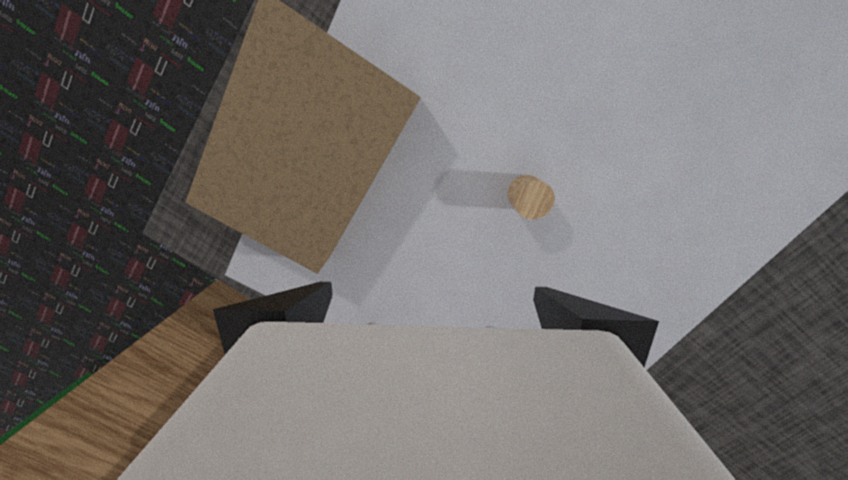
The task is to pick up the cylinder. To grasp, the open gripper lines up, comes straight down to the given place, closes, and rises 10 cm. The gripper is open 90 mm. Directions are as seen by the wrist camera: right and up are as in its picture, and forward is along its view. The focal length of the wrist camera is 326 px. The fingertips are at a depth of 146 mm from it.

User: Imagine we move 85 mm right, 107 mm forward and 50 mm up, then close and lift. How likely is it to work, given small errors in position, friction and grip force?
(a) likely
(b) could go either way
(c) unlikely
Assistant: a

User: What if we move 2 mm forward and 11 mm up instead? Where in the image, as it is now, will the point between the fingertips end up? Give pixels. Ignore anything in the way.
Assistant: (432, 265)

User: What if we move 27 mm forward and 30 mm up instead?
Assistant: (430, 226)

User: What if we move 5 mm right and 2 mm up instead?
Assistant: (443, 286)

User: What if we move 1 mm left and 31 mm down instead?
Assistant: (430, 359)
